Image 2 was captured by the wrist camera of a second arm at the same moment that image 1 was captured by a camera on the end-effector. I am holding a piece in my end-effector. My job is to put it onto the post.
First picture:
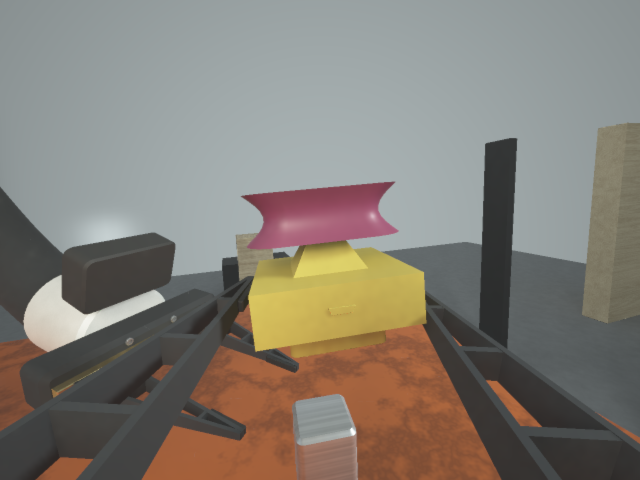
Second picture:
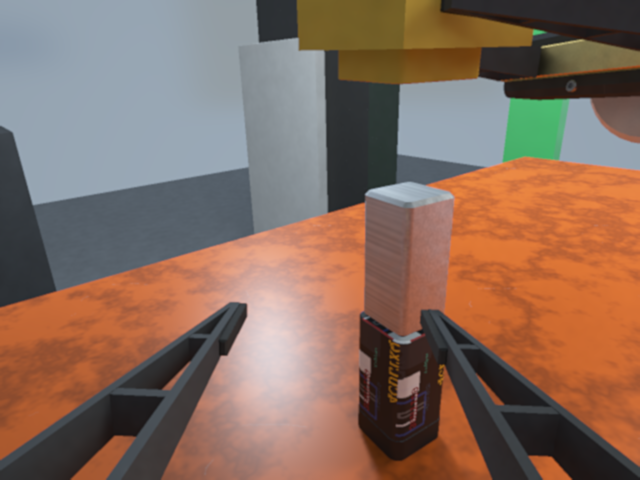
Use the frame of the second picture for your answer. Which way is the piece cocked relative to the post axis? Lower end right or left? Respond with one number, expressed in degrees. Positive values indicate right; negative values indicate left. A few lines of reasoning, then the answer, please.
Lower end at (405, 79)
20 mm back along its center line: (409, 13)
If it were straight, that would be at (408, 13)
The difference has a component of 1.0 px right
At about 3.13 px/mm, that's 1.0 / 3.13 = 0.3 mm
Its back end leans asin(0.3 / 20) = 1° that way, so its lower end points left
So: -1
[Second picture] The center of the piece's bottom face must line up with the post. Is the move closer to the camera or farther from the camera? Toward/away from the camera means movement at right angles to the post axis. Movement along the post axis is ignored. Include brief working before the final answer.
The second picture: lower end at (405, 79), post at (409, 191)
The first picture: lower end at (331, 329), post at (321, 414)
Let g be the gap along the axis, d the offset away from the second picture's camera, and s the offset to the right in the second picture
s ≈ -3.0 mm
In the second picture it looks 38.3 mm out along the axis: 0.97 g + 0.25 d = 38.3
In the first picture it looks 5.7 mm across the axis (right is positive): 0.81 d - 0.58 s = 5.7
Solving: g = 38.2 mm, d = 4.9 mm
So: closer
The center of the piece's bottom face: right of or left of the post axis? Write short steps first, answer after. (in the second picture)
Lower end at (405, 79), post at (409, 191)
Gap along the axis ≈ 38.3 mm
Pushed straight on, it lands at (401, 187)
Its miss has a component of 8.3 px left
Scale that way ≈ 2.75 px/mm
Offset = 8.3 / 2.75 = 3.0 mm
So: left
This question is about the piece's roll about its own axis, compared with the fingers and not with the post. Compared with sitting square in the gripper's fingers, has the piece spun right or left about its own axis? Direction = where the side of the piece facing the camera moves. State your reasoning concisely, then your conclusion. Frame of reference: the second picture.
Across its lower end, its midline runs from (364, 81) to (442, 76)
Square in the fingers, that would run from (359, 81) to (448, 77)
So it's rolled about 11° right
So: right
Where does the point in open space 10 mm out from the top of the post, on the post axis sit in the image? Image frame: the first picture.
(320, 392)
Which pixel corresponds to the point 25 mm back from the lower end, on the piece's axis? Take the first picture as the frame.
(326, 270)
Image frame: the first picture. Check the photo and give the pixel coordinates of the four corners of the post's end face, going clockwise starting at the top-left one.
(294, 401), (339, 393), (352, 428), (300, 439)
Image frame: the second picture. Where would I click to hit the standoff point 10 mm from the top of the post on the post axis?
(410, 163)
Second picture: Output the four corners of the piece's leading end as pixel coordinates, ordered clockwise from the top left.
(335, 79), (409, 74), (481, 78), (400, 84)
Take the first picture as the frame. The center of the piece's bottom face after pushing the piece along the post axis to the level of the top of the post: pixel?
(335, 413)
